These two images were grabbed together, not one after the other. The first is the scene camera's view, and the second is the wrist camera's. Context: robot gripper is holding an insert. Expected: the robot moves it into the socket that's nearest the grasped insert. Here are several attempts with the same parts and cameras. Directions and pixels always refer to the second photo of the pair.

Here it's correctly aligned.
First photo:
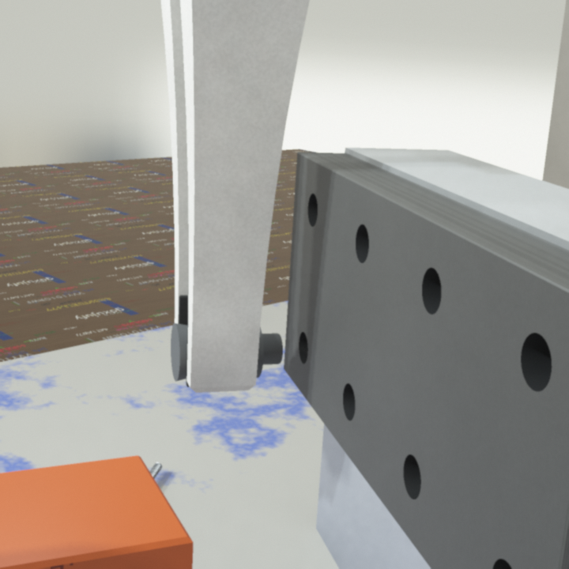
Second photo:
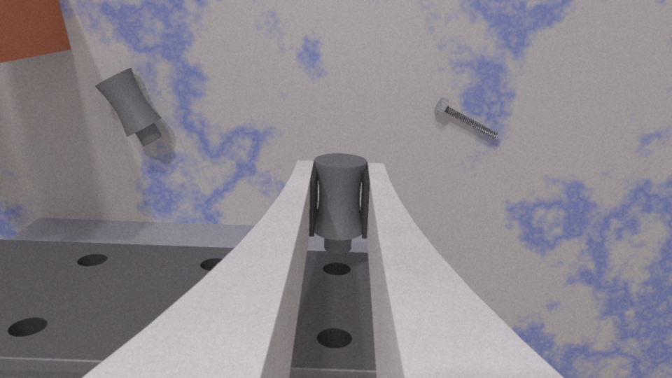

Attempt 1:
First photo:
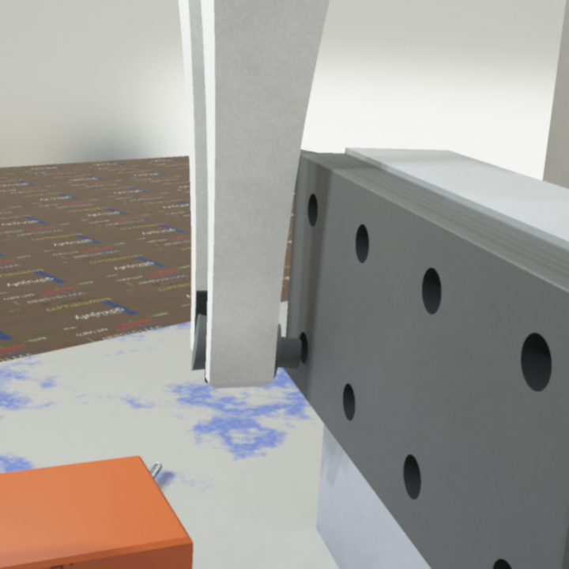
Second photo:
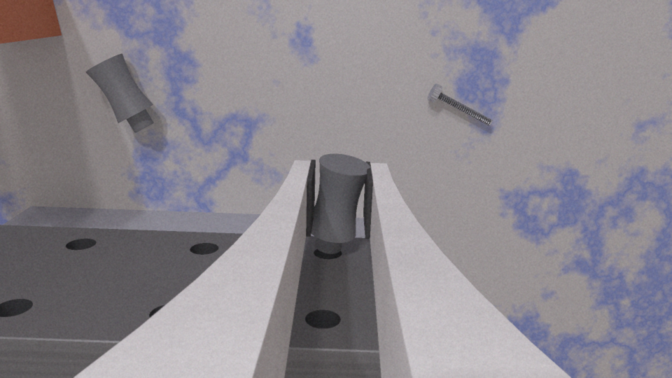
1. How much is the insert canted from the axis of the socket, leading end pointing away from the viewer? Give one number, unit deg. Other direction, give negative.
6

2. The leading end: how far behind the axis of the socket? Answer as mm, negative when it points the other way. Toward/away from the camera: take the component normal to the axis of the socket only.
2

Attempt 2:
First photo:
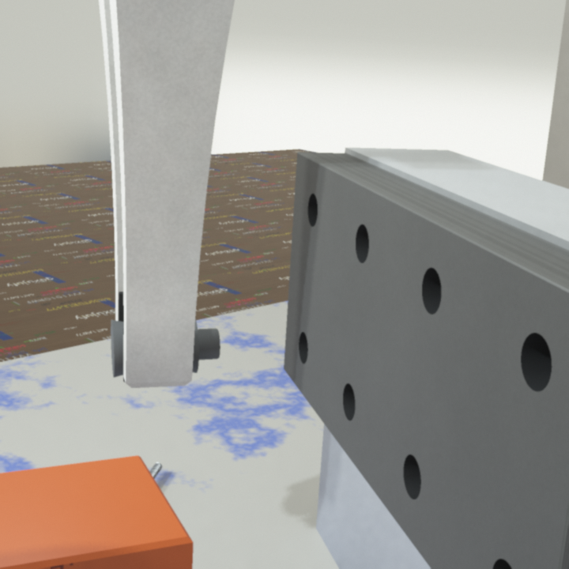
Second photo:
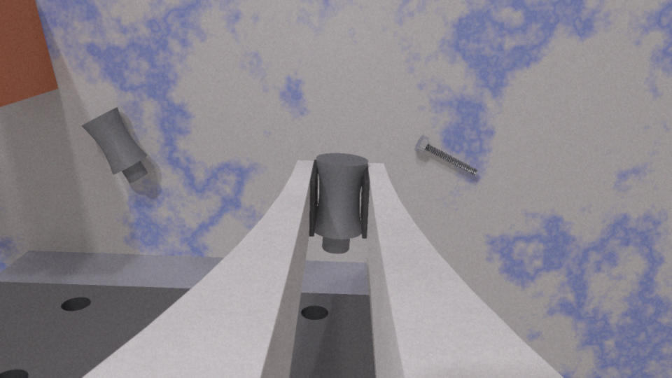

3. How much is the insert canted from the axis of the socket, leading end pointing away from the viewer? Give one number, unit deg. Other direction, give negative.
-2

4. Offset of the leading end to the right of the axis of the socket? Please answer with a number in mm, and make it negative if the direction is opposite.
6

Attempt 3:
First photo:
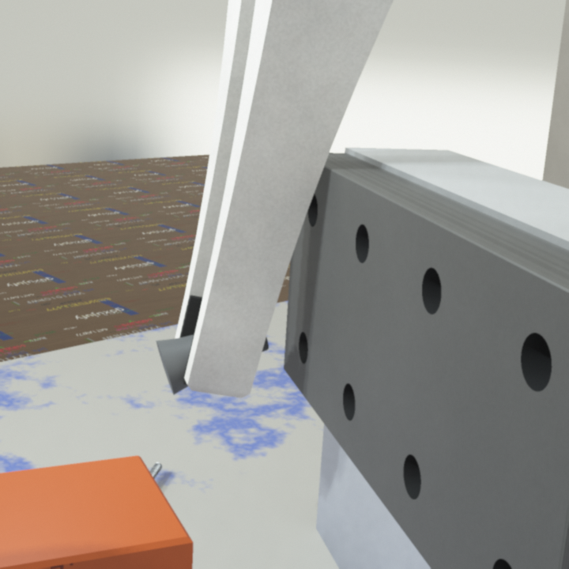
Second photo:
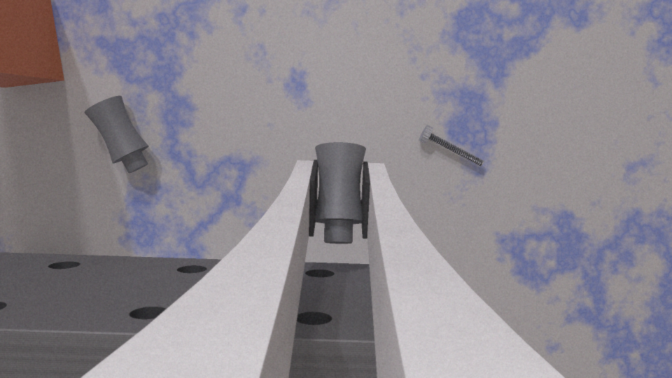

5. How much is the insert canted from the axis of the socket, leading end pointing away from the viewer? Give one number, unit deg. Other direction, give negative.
-17

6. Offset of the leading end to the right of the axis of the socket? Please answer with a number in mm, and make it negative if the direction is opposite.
5

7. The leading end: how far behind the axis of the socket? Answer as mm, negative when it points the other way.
-2
